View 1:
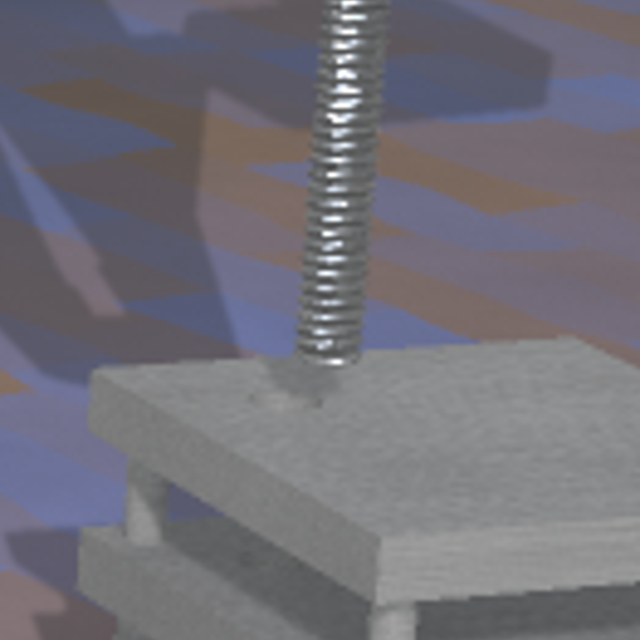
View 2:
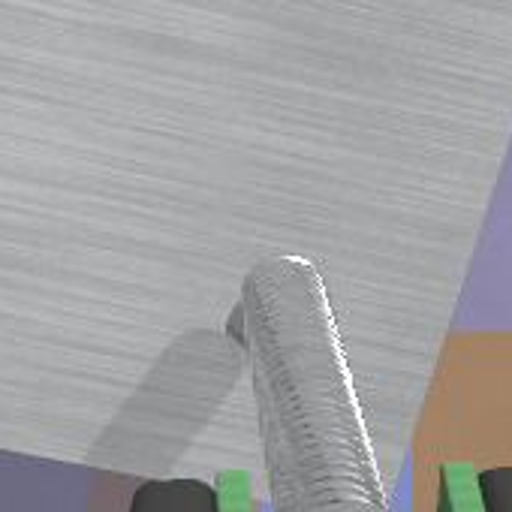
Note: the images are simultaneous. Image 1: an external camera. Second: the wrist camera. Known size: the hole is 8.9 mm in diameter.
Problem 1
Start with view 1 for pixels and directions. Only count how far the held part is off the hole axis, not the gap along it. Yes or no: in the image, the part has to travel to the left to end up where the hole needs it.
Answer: Yes
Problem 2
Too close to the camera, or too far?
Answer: Too close.
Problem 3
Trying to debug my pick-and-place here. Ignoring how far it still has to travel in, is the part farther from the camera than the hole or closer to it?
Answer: Closer
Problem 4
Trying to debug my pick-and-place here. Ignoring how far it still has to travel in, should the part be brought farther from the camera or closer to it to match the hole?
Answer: Farther
